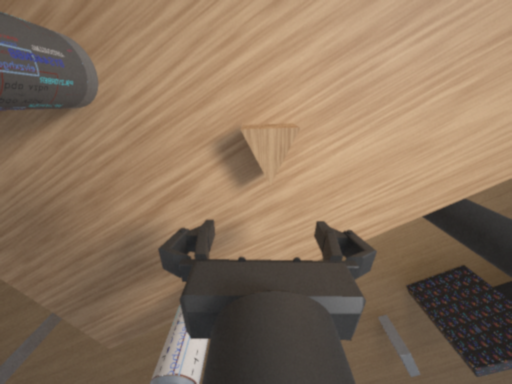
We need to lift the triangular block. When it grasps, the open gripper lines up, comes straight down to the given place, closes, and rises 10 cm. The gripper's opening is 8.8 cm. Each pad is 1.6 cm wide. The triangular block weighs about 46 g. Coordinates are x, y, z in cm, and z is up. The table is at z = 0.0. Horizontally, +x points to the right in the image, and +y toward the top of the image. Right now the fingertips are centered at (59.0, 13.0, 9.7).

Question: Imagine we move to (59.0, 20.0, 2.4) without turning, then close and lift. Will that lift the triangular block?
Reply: Yes

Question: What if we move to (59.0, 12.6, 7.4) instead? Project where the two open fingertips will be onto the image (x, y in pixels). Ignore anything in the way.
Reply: (219, 217) and (308, 218)

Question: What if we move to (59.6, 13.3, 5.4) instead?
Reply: (227, 201) and (309, 203)
